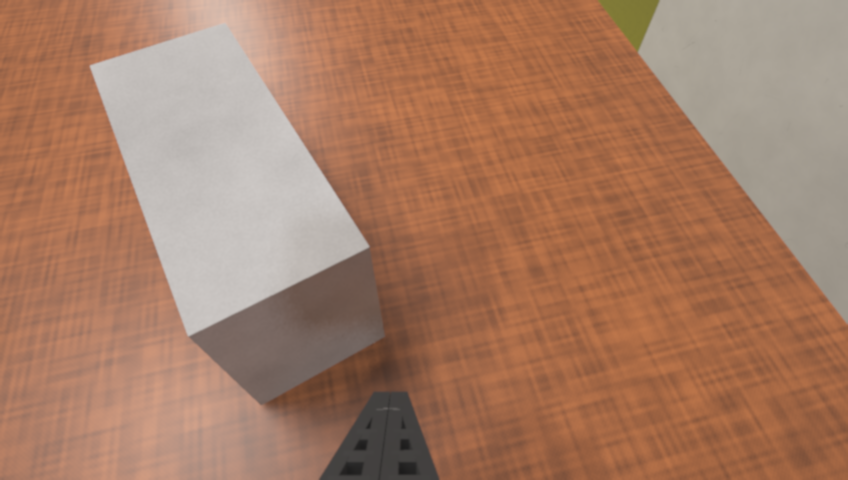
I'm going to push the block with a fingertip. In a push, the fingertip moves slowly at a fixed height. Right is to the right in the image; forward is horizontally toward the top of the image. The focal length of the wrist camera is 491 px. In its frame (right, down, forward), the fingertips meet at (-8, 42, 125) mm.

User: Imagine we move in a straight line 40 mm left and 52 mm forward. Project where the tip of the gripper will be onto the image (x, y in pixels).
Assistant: (268, 233)

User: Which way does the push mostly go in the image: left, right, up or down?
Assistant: up

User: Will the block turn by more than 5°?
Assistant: No.
